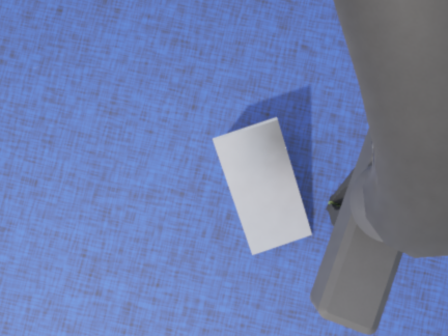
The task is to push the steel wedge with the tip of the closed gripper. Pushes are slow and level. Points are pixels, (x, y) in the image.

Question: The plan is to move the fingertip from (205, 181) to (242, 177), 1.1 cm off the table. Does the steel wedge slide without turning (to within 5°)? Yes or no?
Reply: Yes

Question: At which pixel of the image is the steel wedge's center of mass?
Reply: (258, 172)
